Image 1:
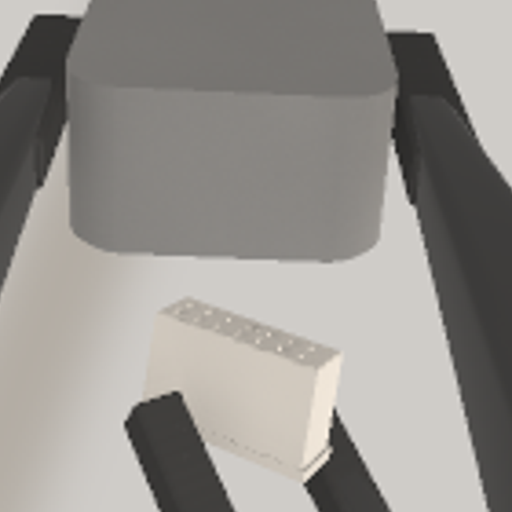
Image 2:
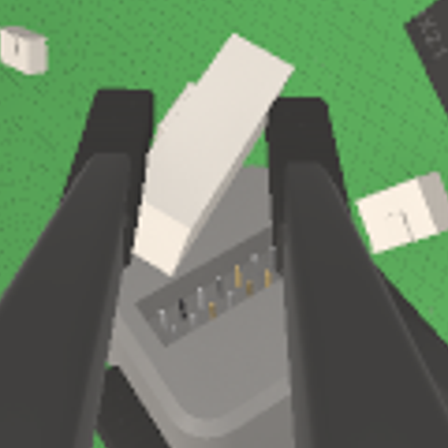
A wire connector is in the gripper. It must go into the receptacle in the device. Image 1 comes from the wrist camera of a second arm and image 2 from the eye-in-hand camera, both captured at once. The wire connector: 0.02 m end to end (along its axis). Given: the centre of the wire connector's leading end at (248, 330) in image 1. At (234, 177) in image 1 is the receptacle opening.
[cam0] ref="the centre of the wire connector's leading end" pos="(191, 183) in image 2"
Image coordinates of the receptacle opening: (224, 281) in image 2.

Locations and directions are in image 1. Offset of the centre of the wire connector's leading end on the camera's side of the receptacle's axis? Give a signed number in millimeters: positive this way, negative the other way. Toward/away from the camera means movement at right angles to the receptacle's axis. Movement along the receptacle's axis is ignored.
-1

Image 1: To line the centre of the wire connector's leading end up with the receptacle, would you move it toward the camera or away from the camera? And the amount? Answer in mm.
1 mm toward

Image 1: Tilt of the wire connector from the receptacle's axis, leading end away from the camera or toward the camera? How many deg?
17° away

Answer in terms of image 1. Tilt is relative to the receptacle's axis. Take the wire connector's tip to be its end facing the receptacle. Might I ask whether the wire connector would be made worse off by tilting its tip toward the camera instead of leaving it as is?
No

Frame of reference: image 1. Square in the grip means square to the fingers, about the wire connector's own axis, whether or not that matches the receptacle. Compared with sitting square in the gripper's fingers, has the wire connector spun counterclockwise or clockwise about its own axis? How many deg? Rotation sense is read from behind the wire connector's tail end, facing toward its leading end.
27° clockwise

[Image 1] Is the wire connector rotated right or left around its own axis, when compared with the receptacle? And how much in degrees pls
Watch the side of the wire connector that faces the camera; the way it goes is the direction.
29° left

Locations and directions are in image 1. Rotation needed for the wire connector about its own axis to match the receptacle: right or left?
right

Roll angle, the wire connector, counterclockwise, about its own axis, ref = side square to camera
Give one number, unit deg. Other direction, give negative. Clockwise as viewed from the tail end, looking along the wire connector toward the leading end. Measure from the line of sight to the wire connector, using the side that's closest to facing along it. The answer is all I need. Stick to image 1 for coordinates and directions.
+24

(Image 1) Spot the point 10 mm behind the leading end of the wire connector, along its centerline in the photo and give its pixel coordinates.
(239, 384)

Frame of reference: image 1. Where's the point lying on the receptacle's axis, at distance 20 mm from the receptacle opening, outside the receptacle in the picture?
(229, 277)

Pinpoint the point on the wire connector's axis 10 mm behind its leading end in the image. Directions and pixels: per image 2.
(202, 154)

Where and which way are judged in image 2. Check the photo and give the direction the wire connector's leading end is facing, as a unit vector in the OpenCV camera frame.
[-0.19, 0.55, 0.81]

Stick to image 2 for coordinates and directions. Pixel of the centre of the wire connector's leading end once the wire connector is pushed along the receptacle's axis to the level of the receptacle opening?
(205, 289)

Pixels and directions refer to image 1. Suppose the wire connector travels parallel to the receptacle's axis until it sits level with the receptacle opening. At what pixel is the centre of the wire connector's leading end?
(257, 176)

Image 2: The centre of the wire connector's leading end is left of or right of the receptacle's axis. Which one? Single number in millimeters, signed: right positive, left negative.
-4
